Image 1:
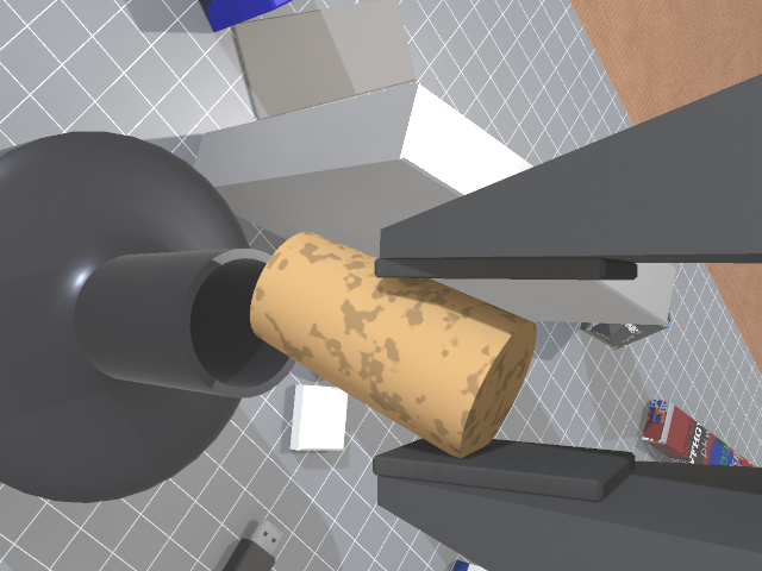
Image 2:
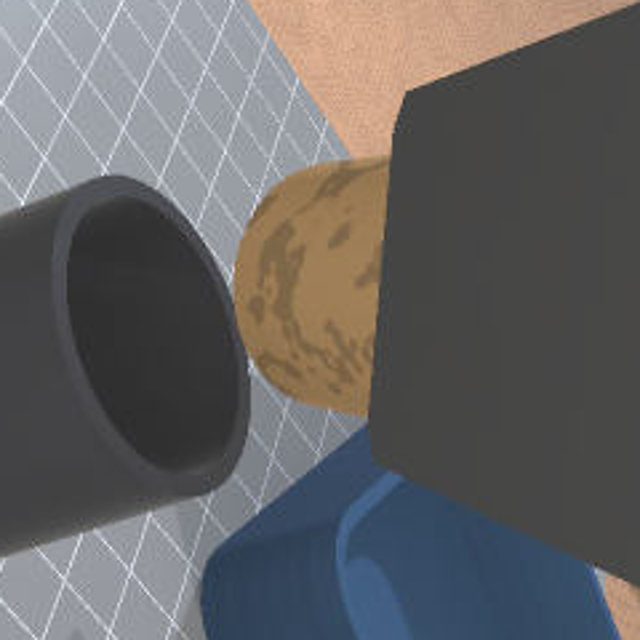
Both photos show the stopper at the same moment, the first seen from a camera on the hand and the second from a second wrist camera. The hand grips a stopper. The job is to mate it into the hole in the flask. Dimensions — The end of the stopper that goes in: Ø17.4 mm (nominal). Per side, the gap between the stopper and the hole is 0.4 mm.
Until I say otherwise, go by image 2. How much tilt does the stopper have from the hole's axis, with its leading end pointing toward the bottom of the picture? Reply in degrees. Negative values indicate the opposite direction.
-13
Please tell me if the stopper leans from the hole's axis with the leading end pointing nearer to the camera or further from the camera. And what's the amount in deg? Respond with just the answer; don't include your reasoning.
Further, 29°
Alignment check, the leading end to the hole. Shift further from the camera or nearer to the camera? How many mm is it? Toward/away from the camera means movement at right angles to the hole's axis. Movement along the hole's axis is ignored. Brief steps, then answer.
Image 2: leading end at x=334, y=284, hole at x=157, y=333
Image 1: leading end at x=288, y=286, hole at x=246, y=323
Let g be the gap along the axis, d the offset away from image 2's camera, and s the offset downward in image 2
s ≈ 0.8 mm
In image 2 it looks 11.5 mm out along the axis: 0.85 g + 0.52 d = 11.5
In image 1 it looks -5.1 mm across the axis (down is positive): -0.95 d - 0.32 s = -5.1
Solving: g = 10.4 mm, d = 5.1 mm
So: Nearer, 5.1 mm
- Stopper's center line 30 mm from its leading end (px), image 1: x=487, y=386
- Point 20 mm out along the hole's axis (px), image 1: x=339, y=327
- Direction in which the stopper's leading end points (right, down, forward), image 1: [-0.83, -0.40, 0.39]
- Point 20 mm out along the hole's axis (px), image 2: x=433, y=236
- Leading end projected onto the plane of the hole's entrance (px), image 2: x=200, y=331
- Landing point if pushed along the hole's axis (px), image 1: x=243, y=286
